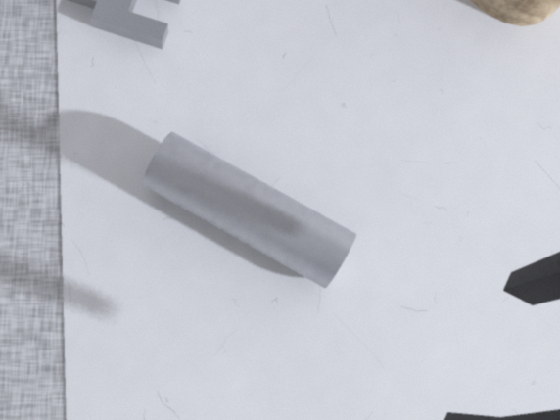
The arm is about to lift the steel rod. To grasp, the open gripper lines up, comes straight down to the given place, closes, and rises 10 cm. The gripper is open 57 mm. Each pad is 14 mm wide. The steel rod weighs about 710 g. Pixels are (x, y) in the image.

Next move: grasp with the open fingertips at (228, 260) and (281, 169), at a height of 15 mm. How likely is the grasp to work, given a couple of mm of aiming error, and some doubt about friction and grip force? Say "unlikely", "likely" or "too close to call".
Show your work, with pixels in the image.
Way in: clear.
The fingers overlap it by 18 mm from their tips.
Width at the pads: 32 mm
Once gripped, the pads press on it head-on.
Weight: about 710 g
Center of mass: (248, 209), 4 mm horizontally from the middle of where it's gripped
The pads can hold that.
Answer: likely
